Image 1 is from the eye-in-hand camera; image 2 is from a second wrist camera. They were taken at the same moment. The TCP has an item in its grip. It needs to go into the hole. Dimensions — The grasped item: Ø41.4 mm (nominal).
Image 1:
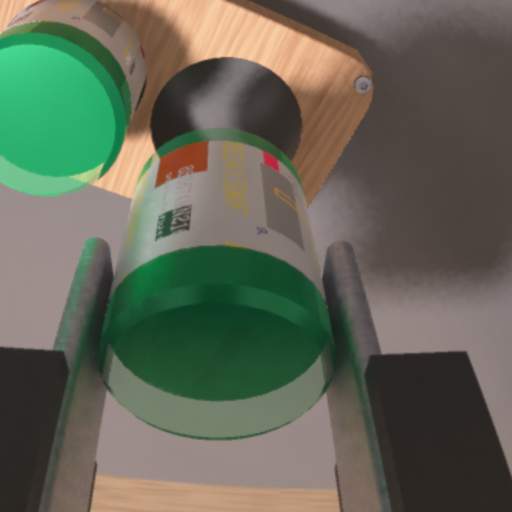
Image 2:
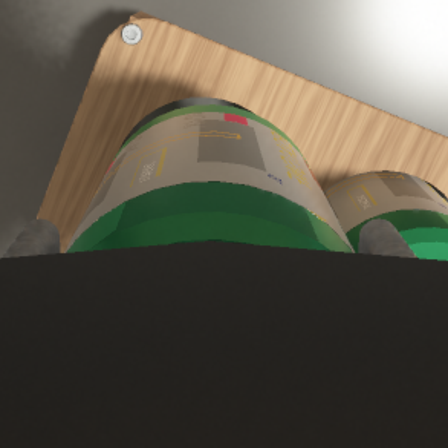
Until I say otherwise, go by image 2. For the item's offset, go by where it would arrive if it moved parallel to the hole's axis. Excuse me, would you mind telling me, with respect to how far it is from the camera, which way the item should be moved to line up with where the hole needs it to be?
Farther from the camera
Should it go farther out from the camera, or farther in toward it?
Farther out from the camera, 6 mm.
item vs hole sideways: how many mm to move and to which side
2 mm, left
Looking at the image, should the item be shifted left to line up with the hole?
Yes
